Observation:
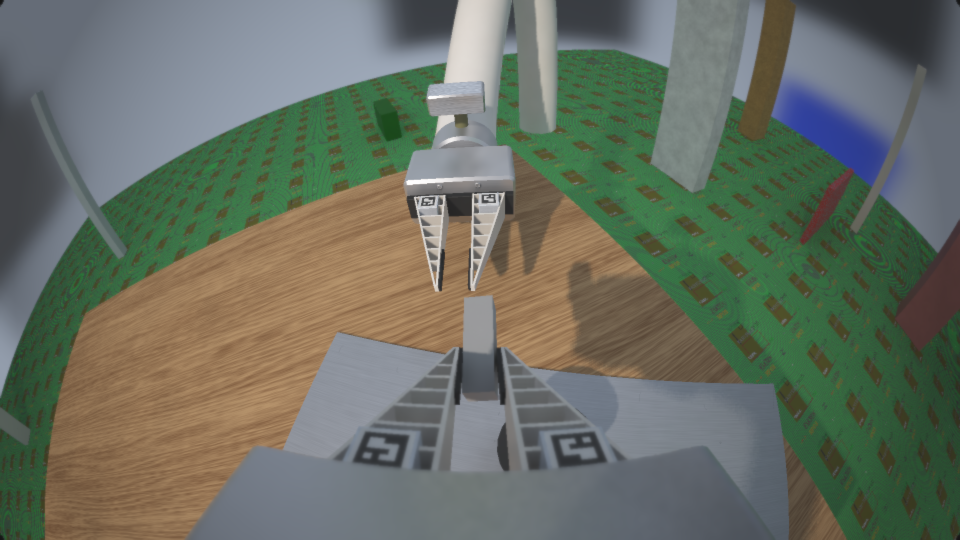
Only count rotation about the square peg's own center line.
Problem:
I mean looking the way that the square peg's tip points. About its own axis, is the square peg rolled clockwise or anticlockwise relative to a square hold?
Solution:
anticlockwise
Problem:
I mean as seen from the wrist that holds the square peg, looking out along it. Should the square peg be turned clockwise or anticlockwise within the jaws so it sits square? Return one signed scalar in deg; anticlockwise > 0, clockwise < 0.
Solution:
-9.2
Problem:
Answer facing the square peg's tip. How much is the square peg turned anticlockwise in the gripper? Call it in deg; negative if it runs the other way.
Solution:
-9.2
